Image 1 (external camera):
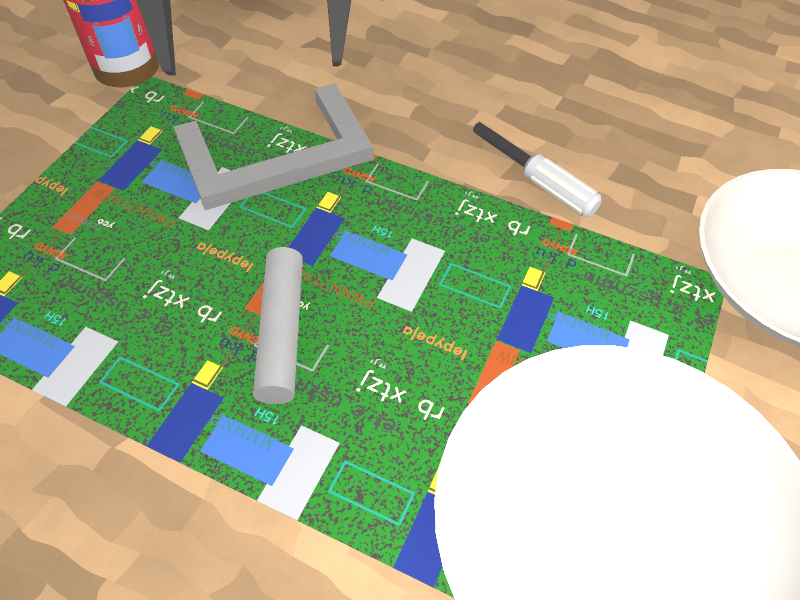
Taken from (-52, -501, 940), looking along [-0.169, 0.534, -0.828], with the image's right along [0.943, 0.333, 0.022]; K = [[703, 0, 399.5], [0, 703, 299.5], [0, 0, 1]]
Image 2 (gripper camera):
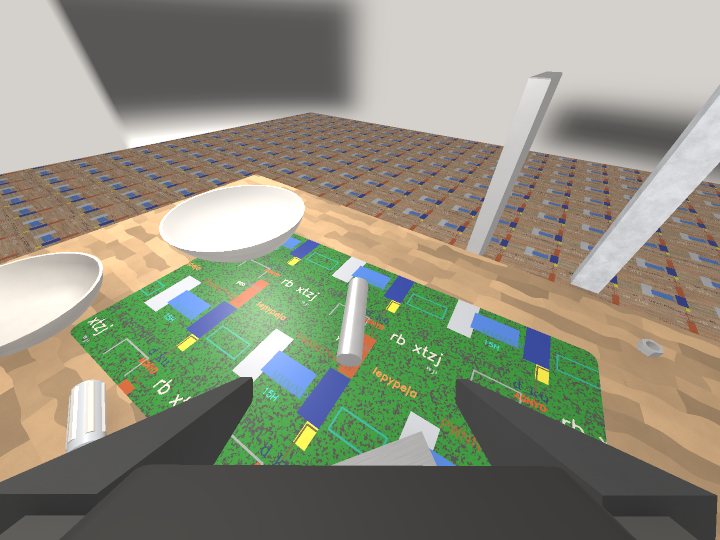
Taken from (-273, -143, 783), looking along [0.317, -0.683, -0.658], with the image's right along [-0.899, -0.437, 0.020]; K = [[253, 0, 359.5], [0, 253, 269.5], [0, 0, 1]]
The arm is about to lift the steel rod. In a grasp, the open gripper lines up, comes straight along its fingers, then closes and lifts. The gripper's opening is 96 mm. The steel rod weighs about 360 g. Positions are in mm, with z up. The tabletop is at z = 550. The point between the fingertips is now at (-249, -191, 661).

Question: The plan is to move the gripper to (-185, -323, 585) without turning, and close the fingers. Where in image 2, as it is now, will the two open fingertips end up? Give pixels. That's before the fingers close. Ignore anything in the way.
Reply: (312, 285) and (399, 286)

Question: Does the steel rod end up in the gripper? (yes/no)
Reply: no

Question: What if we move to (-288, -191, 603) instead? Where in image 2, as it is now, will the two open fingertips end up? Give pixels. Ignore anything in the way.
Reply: (330, 463) and (496, 464)

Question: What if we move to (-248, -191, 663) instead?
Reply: (250, 385) and (454, 387)

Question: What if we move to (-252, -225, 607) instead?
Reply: (311, 380) and (447, 381)

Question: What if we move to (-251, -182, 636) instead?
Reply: (255, 428) and (442, 429)

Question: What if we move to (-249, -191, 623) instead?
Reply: (270, 418) and (437, 419)

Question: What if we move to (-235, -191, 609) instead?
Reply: (256, 415) and (410, 416)

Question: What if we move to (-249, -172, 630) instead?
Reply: (241, 451) and (432, 451)

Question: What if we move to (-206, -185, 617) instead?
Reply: (212, 397) and (365, 398)
